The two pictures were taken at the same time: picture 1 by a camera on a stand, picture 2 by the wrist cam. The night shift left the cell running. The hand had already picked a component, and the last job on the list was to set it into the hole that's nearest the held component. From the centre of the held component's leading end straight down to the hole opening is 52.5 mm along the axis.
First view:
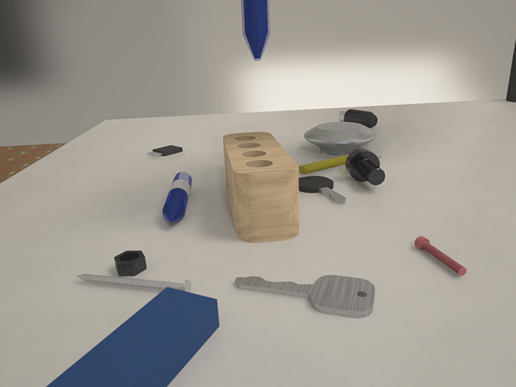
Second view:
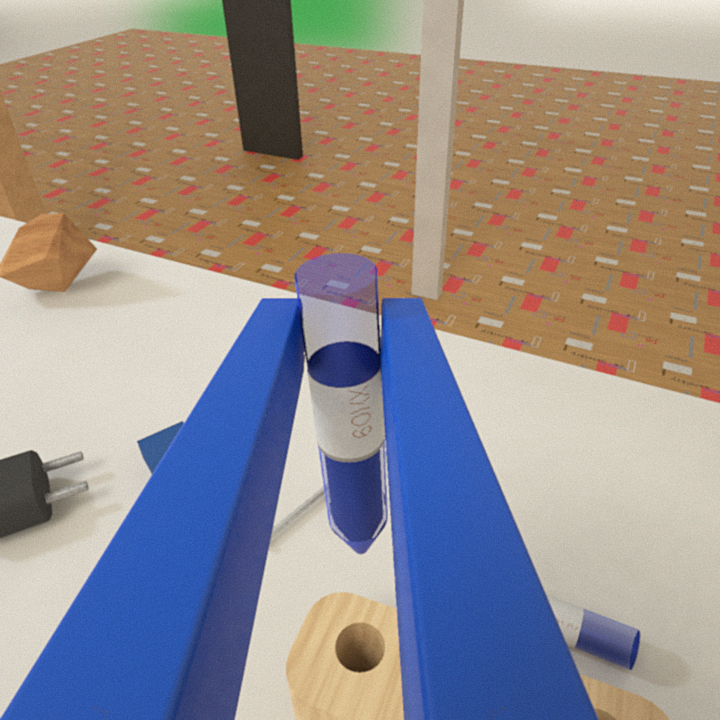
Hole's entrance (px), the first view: [259, 163]
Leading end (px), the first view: [257, 60]
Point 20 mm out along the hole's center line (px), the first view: [257, 126]
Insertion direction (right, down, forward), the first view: [0.04, 0.94, 0.34]
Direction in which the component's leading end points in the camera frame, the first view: [0.04, 0.93, 0.37]
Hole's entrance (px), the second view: [360, 646]
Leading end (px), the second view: [361, 548]
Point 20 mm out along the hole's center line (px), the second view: [358, 611]
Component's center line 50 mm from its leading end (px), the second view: [346, 385]
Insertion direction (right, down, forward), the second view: [0.02, 0.78, 0.62]
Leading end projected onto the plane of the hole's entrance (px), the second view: [364, 654]
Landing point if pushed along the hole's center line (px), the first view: [261, 162]
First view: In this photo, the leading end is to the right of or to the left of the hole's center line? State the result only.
Right
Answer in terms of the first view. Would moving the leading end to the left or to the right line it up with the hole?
Left
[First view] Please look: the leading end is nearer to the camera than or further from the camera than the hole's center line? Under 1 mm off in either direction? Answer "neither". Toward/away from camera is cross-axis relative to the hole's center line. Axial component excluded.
Further
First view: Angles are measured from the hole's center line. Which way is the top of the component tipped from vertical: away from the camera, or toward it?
toward
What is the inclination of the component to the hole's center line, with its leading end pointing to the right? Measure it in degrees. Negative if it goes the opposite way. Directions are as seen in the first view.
0
